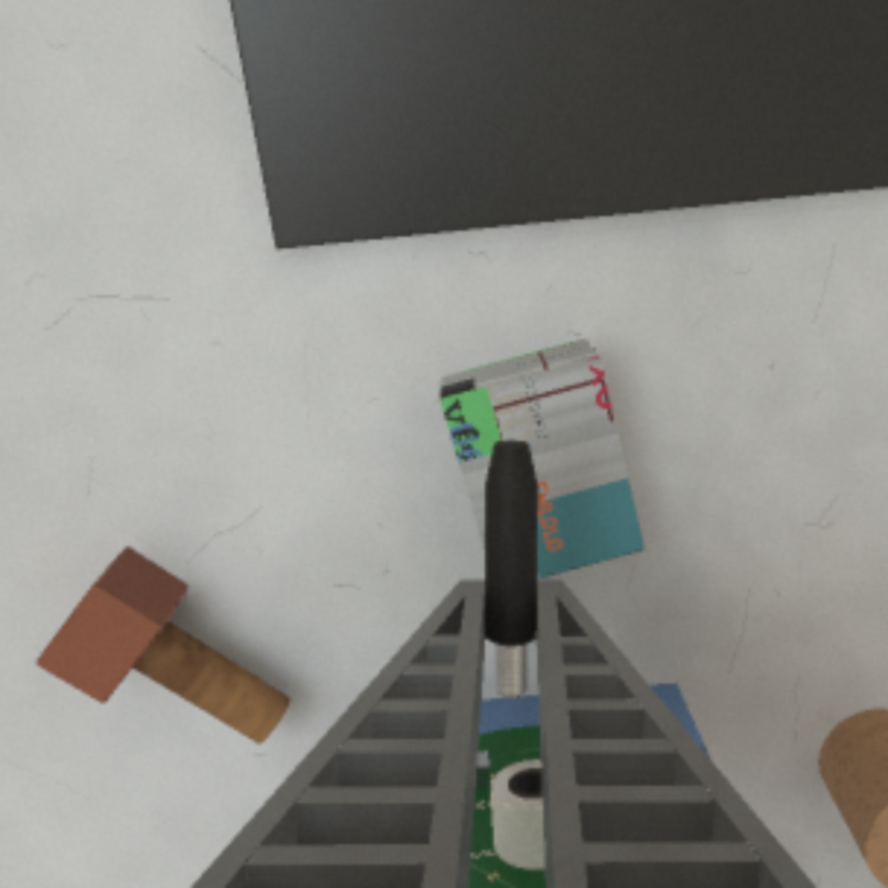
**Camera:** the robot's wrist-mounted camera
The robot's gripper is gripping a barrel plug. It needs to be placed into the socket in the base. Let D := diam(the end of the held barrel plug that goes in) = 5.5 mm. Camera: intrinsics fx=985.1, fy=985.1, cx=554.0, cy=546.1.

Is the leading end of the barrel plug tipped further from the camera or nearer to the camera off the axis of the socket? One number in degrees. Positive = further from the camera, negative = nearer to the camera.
-1.6
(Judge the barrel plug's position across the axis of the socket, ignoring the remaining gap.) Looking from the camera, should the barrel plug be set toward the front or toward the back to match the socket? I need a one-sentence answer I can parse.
It should be set toward the front.
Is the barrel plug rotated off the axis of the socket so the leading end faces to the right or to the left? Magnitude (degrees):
3.5 degrees left
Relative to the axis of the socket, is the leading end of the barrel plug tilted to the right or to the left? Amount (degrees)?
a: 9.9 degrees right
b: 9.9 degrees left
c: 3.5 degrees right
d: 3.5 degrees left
d
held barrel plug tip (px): (510, 693)
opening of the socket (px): (533, 783)
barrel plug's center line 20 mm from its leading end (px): (511, 586)
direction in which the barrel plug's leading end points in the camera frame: [-0.02, 0.95, 0.33]
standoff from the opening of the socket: 14.2 mm
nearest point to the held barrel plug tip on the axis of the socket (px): (529, 711)
